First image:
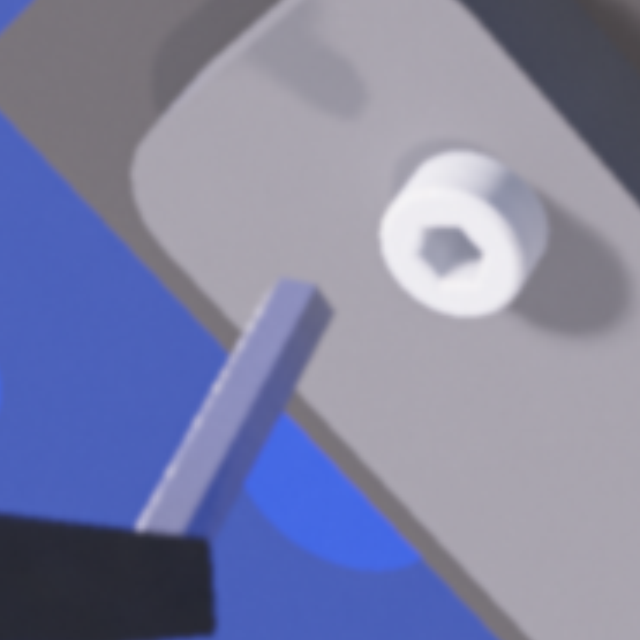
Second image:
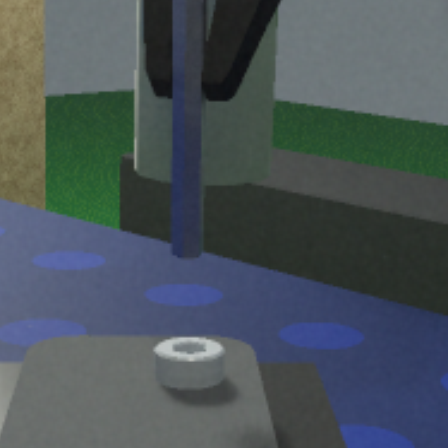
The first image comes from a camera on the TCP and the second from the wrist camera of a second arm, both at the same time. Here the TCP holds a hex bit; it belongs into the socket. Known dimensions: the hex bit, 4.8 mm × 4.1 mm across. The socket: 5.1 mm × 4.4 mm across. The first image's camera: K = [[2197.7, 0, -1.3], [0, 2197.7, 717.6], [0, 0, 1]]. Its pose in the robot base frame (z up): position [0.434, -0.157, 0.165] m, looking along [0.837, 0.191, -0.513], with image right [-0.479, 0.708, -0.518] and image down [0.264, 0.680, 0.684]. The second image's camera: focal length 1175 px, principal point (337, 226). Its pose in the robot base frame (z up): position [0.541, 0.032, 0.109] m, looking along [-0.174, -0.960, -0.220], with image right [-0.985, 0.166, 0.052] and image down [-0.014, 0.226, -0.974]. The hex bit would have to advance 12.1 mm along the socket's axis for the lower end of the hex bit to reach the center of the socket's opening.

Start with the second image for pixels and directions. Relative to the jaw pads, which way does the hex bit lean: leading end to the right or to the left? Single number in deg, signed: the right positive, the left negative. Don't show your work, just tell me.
-2
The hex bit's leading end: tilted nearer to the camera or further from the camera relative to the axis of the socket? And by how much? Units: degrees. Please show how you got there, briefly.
If it were straight, the hex bit would be seen about 76° from end-on
It's seen about 68° from end-on
Its back end leans 76 - 68 = 8° nearer to the camera, so its leading end points further from the camera
=> further, 8°
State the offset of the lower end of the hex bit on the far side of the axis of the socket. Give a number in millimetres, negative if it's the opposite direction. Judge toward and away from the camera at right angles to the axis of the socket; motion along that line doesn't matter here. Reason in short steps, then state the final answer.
The second image: leading end at (187, 254), socket at (189, 347)
The first image: leading end at (301, 301), socket at (449, 256)
Let g be the gap along the axis, d the offset away from the second image's camera, and s the offset to the right in the second image
s ≈ -0.7 mm
In the second image it looks 13.4 mm out along the axis: 0.95 g + 0.32 d = 13.4
In the first image it looks -5.9 mm across the axis (right is positive): -0.95 d + 0.32 s = -5.9
Solving: g = 12.1 mm, d = 6.0 mm
=> 6.0
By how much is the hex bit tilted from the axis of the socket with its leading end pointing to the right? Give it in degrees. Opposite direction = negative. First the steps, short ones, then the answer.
Leading end at (187, 254)
30 mm back along its center line: (189, 48)
If it were straight, that would be at (192, 44)
The difference has a component of 2.6 px to the left
At about 7.31 px/mm, that's 2.6 / 7.31 = 0.4 mm
Its back end leans asin(0.4 / 30) = 1° that way, so its leading end points to the right
=> 1
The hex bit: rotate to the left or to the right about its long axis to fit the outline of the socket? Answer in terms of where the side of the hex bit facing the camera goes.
right
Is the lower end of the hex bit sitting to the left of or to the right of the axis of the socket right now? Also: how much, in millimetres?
left, 0.7 mm
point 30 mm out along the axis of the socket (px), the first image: (238, 550)
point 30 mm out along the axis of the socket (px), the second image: (195, 137)
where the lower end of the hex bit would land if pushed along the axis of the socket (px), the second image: (185, 334)
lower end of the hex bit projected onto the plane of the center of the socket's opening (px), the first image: (384, 193)
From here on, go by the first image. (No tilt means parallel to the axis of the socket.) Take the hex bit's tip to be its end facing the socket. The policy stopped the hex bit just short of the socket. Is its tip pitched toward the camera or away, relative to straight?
Its tip is pitched toward the camera.
